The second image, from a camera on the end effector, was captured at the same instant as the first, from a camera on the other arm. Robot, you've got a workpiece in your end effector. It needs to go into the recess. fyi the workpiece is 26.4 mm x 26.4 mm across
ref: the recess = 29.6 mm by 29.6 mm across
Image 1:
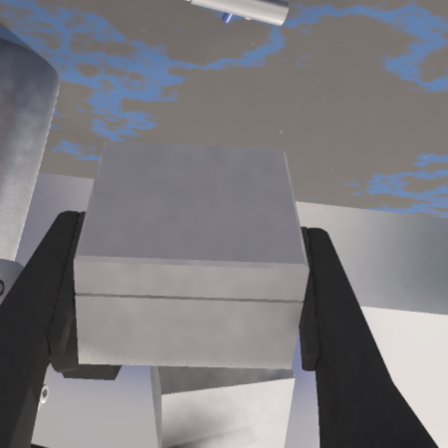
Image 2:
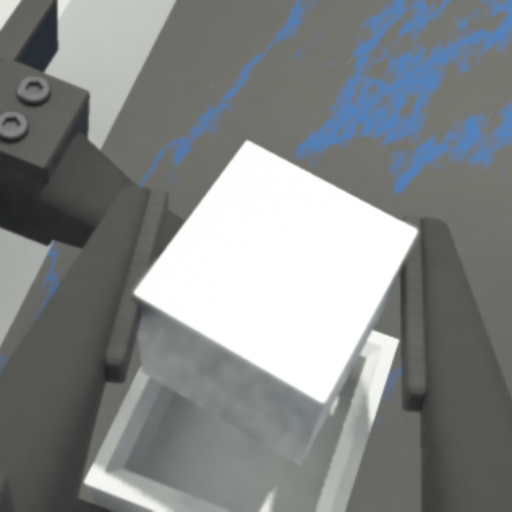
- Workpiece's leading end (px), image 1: (218, 334)
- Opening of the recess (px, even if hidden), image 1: (188, 292)
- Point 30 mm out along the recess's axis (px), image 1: (182, 392)
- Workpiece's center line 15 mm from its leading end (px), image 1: (214, 381)
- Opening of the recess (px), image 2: (251, 406)
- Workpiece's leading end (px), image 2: (266, 341)
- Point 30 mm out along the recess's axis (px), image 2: (256, 338)
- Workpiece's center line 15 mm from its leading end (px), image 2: (274, 302)
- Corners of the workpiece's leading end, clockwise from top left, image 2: (237, 234), (381, 313), (300, 466), (142, 372)
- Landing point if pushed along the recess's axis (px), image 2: (264, 366)
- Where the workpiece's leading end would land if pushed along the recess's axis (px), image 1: (221, 295)
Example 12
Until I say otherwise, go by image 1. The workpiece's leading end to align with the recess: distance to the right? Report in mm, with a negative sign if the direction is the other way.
-6.8
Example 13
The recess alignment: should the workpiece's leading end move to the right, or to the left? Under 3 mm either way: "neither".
Left
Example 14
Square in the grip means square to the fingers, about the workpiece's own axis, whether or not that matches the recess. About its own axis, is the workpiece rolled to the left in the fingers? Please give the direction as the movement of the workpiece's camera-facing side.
No
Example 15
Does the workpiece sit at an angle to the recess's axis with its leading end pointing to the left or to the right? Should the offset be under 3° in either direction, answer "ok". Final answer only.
ok
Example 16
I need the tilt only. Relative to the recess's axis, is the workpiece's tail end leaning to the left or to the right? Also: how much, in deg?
1° right
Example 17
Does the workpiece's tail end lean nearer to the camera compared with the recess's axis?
No
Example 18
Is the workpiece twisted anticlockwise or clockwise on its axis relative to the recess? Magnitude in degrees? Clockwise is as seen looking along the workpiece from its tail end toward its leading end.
9° clockwise
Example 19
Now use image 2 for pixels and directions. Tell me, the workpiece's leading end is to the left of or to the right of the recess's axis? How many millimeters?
1.5 mm right
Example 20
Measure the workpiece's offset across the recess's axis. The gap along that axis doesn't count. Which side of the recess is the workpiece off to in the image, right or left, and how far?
Right, 1.5 mm
